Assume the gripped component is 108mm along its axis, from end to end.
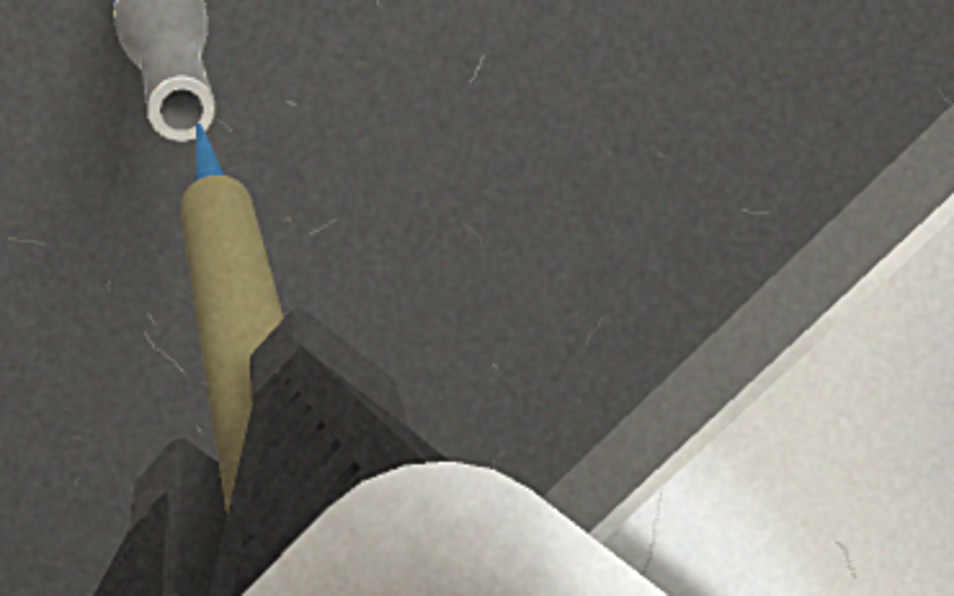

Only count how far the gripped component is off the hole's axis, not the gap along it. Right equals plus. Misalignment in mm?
2 mm
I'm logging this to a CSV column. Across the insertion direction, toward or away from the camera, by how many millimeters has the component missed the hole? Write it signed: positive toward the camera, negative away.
1
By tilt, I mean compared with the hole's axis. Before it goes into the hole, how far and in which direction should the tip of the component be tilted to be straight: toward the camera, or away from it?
4° away from the camera
